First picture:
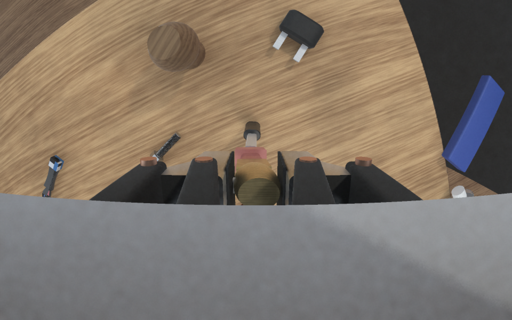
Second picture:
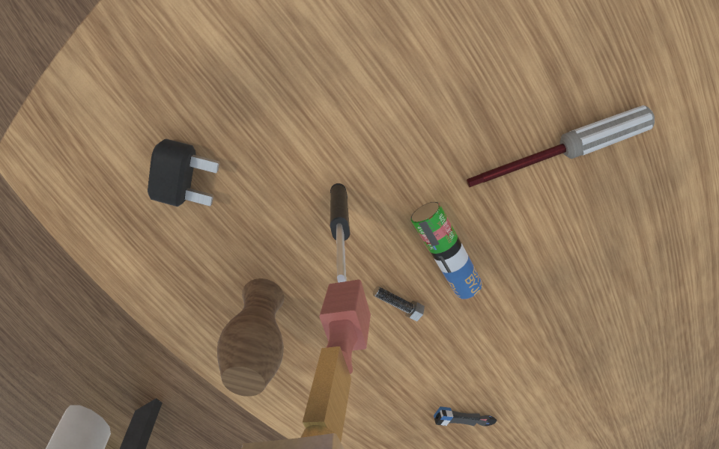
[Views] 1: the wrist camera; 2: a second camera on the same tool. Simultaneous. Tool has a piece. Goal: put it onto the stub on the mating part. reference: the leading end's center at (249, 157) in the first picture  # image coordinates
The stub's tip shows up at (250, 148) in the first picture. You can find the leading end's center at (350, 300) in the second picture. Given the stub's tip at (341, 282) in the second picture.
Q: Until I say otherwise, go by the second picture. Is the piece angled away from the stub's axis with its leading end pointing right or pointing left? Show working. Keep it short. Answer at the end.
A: Leading end at (350, 300)
50 mm back along its center line: (329, 400)
If it were straight, that would be at (356, 402)
The difference has a component of 27.4 px left
At about 3.57 px/mm, that's 27.4 / 3.57 = 7.7 mm
Its rear end leans asin(7.7 / 50) = 9° that way, so its leading end points right
=> right

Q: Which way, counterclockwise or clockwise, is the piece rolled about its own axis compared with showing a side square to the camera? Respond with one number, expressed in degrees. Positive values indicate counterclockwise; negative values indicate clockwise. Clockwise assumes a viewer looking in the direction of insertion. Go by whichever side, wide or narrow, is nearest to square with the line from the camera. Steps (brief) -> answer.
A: Across its leading end, its midline runs from (334, 302) to (366, 297)
Square to the camera, that would run from (333, 296) to (366, 303)
So it's rolled about 24° counterclockwise
=> 24

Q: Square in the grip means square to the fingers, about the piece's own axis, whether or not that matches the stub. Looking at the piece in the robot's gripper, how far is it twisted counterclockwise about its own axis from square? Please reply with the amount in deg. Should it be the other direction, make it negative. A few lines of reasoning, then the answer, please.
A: Across its leading end, its midline runs from (334, 302) to (366, 297)
Square in the fingers, that would run from (334, 302) to (366, 297)
So it's rolled about 0°
=> 0
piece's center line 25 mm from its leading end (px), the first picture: (251, 162)
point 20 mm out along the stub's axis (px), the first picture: (250, 155)
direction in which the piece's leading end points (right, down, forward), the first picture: [-0.05, -0.11, 0.99]
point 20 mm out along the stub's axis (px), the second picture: (343, 312)
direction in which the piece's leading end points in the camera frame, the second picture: [0.10, -0.41, 0.91]
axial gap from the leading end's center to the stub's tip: 12.9 mm
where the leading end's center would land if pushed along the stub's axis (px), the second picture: (348, 281)
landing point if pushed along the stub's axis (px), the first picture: (250, 152)

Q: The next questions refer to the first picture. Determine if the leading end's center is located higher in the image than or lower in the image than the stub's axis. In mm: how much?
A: 2.8 mm lower

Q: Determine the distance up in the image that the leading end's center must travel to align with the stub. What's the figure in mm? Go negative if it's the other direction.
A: 2.8
